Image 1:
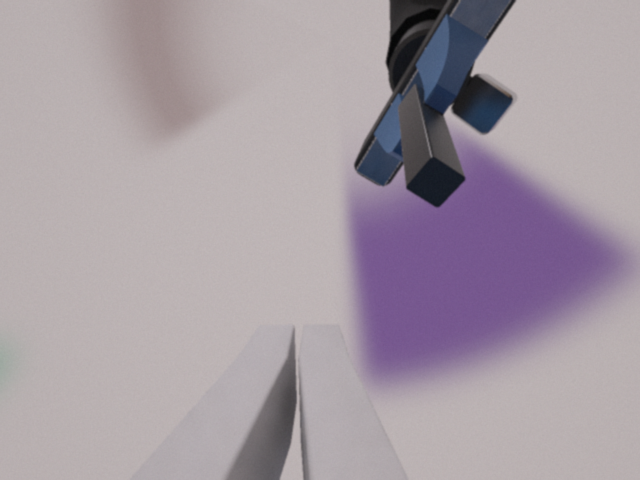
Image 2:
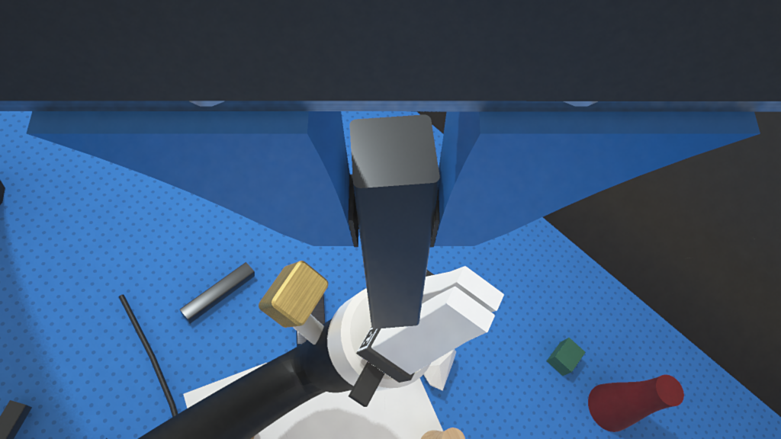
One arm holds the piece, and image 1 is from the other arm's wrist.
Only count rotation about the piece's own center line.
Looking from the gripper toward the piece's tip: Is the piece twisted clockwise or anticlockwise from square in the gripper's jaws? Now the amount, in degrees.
anticlockwise, 5 degrees
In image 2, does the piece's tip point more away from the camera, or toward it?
away
